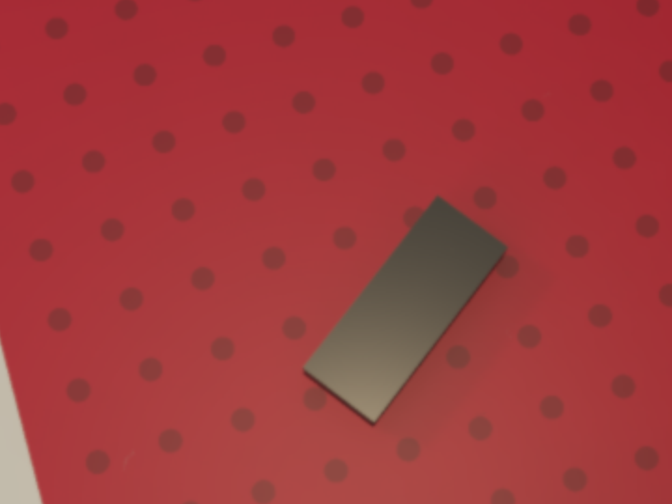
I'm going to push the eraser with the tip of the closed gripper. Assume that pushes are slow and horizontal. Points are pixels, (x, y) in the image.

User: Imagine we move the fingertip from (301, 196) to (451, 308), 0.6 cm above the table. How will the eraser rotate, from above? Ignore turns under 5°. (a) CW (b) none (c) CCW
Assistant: a
